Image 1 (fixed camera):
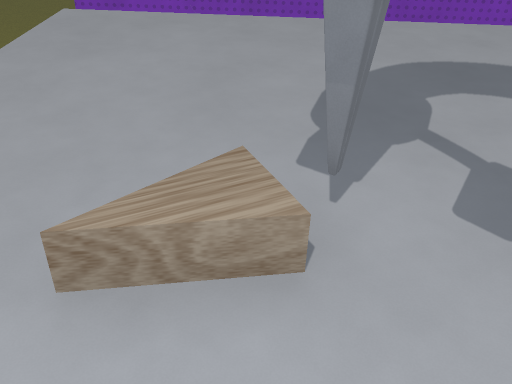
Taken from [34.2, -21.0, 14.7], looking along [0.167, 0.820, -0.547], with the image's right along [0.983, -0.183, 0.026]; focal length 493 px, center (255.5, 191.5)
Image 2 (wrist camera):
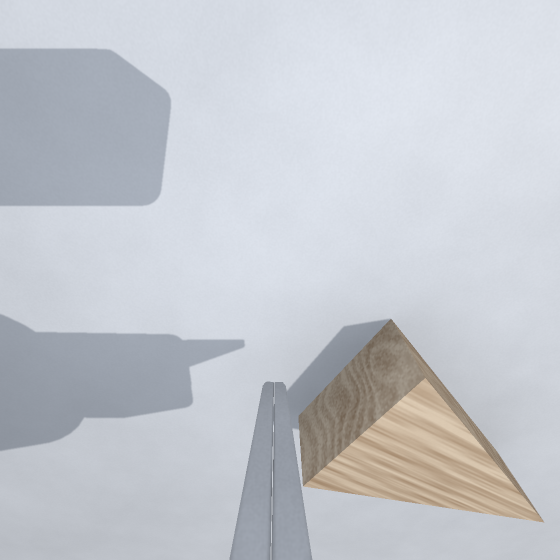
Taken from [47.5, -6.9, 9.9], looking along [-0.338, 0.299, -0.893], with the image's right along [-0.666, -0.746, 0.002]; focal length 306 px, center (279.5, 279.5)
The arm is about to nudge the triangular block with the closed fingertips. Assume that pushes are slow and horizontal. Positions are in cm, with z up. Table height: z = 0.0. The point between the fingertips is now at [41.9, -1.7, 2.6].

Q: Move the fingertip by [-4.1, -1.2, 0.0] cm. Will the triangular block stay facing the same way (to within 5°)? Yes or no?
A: Yes
